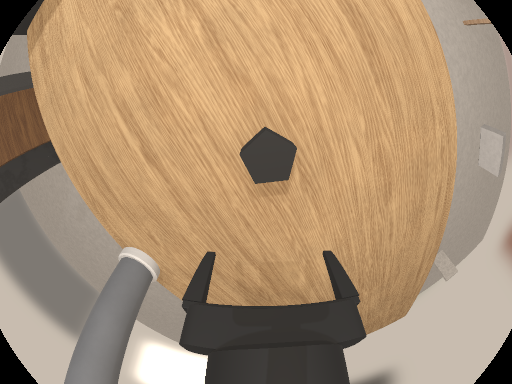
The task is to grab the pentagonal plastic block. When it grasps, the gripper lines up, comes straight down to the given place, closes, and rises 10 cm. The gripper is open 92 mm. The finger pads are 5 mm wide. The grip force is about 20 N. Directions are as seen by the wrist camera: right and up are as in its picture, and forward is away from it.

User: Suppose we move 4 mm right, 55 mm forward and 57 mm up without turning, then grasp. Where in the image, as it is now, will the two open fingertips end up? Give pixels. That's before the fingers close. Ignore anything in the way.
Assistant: (228, 187) and (310, 187)

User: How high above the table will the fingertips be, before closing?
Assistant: 10 mm

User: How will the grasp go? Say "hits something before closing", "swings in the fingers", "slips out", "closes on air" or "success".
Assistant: closes on air

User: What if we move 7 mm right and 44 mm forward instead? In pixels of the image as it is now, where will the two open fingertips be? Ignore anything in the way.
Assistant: (230, 240) and (314, 239)

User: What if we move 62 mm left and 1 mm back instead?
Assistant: (151, 247) and (250, 255)

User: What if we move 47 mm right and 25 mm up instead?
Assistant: (271, 225) and (369, 221)

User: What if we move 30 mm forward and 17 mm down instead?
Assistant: (222, 259) and (311, 258)
